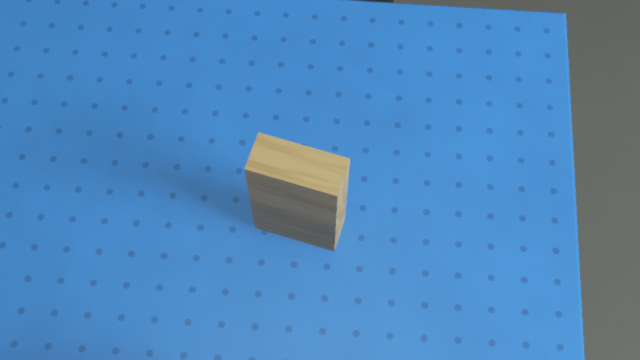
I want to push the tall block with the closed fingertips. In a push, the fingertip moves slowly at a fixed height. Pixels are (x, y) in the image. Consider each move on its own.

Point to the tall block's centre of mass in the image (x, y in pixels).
(298, 196)

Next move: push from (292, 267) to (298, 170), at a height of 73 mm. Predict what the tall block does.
It starts to tip over.

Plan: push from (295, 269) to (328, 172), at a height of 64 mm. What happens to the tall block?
It starts to tip over.
